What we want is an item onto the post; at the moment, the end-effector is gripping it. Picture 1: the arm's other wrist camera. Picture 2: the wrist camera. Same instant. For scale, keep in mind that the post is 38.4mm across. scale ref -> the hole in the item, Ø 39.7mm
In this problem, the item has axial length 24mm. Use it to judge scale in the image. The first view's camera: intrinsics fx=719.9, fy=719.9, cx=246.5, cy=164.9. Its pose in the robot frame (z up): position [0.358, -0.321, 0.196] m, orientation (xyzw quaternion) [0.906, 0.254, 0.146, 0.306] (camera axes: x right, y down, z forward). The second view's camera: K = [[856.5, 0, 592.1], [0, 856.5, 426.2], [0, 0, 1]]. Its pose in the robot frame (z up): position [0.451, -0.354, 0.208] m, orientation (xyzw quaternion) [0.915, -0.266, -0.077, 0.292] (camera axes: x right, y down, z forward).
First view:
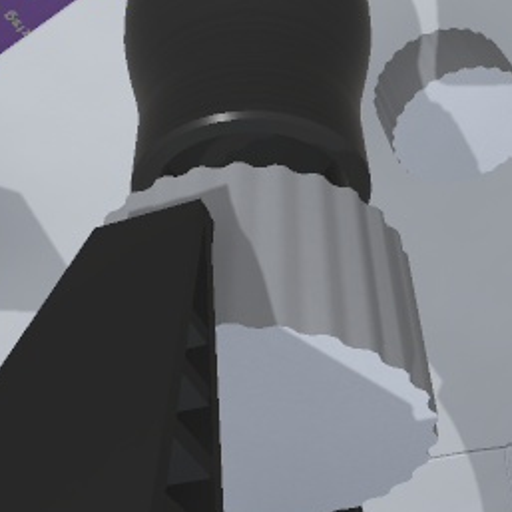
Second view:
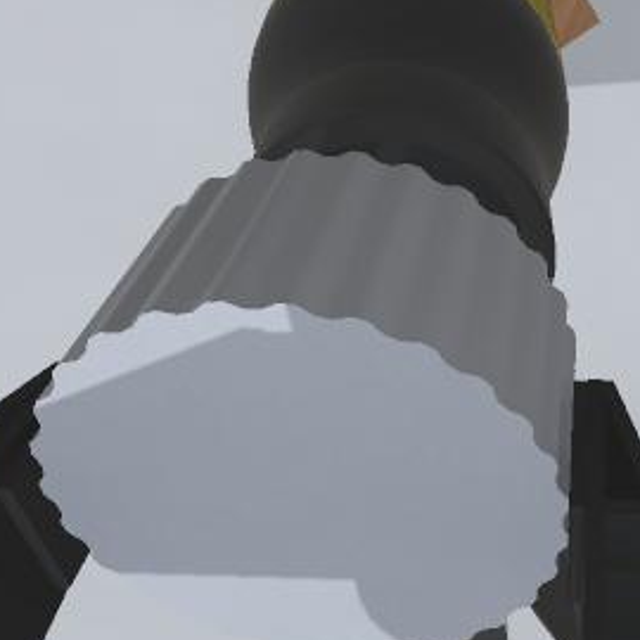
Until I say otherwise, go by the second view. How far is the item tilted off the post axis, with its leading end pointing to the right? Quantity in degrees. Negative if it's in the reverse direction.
7
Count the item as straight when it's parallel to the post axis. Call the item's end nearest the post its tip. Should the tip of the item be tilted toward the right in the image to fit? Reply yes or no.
no
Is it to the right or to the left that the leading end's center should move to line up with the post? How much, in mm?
2 mm right
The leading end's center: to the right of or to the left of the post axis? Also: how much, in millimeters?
2 mm left
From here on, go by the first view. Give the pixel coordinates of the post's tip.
(251,202)
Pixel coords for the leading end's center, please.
(247,282)
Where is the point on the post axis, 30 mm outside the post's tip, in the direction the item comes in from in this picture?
(254,378)
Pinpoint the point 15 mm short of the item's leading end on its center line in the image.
(244,376)
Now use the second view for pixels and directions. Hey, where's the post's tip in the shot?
(399,264)
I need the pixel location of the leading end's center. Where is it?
(366,349)
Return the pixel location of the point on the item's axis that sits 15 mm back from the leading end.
(334,447)
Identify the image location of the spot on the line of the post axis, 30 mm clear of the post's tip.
(381,435)
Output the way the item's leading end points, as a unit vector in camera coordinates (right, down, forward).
[0.01, -0.68, 0.73]
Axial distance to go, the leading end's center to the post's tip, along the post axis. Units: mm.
17 mm
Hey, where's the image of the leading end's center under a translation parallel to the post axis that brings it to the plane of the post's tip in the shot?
(378,263)
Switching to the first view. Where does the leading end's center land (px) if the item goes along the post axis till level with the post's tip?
(246,192)
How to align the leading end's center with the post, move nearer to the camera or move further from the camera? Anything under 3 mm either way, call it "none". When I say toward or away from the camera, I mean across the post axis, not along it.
none
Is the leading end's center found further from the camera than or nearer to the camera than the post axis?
Nearer
